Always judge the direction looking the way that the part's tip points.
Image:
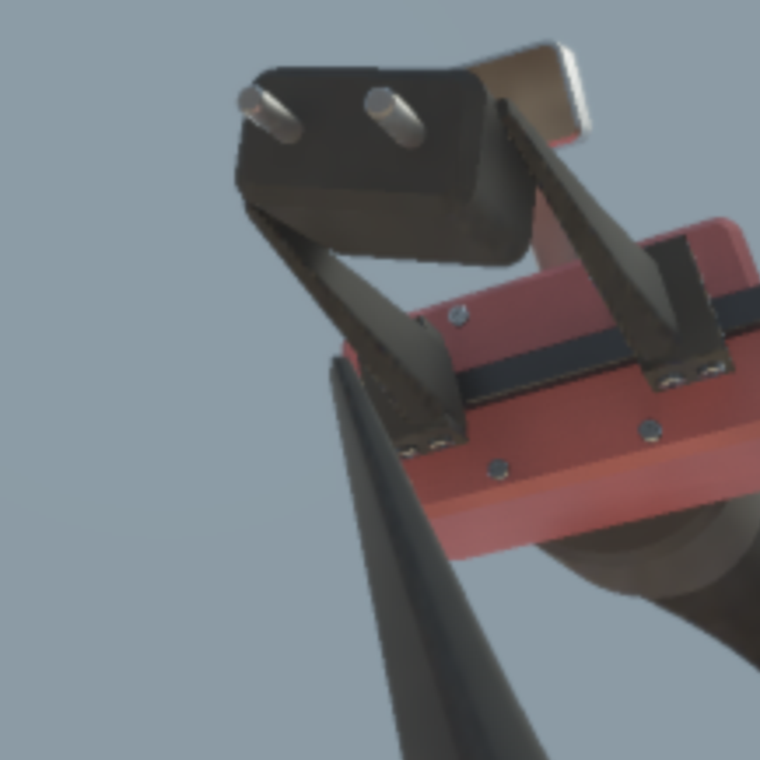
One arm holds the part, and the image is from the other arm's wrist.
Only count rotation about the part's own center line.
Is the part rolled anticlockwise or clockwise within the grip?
Anticlockwise
